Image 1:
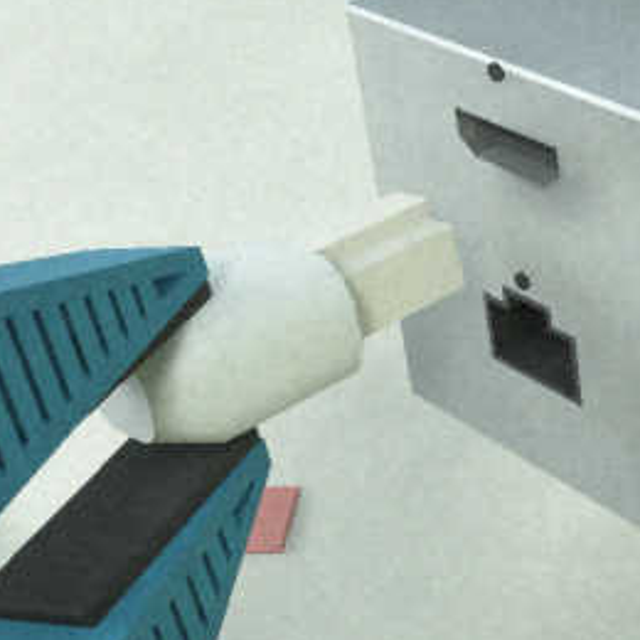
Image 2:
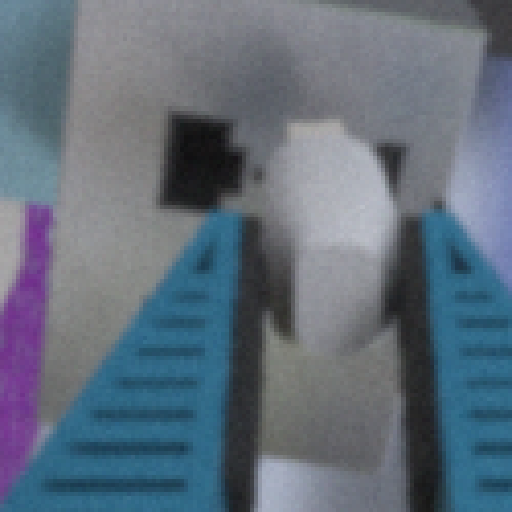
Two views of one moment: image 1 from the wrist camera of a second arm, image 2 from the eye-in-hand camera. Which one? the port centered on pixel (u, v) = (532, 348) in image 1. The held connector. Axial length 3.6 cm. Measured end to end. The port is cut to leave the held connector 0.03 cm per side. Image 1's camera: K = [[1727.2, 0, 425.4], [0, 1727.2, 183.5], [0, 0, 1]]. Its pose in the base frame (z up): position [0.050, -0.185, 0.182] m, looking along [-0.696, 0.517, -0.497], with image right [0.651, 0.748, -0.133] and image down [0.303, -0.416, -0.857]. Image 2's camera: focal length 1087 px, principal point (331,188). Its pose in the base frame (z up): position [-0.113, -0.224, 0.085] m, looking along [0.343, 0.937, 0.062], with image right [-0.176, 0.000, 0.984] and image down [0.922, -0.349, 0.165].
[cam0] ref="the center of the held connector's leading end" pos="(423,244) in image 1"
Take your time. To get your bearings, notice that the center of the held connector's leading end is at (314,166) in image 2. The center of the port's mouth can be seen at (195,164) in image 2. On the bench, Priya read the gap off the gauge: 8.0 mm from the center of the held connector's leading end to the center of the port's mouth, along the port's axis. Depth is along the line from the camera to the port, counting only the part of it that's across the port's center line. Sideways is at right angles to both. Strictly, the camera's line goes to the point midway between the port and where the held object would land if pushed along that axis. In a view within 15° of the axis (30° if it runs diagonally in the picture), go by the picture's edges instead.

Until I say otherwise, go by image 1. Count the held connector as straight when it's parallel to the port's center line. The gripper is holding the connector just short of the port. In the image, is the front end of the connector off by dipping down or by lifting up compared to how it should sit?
down

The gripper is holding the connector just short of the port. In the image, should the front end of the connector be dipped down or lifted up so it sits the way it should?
up

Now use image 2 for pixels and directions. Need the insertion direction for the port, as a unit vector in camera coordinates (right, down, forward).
[0.00, -0.35, 0.94]

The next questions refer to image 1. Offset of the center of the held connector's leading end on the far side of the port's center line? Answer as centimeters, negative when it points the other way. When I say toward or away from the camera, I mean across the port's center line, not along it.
-0.57

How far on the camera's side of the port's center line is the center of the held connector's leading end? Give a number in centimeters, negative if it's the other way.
+0.57

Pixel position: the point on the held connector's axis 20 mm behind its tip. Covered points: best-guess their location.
(263,323)

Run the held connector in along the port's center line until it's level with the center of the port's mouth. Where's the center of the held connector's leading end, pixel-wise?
(481,210)

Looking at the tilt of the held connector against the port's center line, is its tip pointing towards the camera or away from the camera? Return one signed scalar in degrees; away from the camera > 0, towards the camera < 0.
+3

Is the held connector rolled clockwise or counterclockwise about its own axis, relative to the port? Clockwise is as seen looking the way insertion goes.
Counterclockwise

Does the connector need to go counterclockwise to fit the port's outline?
No

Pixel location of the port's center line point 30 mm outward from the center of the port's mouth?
(309,493)

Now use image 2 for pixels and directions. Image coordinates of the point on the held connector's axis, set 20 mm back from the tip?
(325,231)

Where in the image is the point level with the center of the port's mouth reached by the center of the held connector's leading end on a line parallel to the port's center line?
(315,145)

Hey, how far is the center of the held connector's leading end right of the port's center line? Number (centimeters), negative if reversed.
+1.49

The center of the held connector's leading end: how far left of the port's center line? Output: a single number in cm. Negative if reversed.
-1.49

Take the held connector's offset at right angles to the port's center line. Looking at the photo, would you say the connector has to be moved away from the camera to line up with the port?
Yes

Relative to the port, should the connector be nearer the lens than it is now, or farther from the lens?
Farther
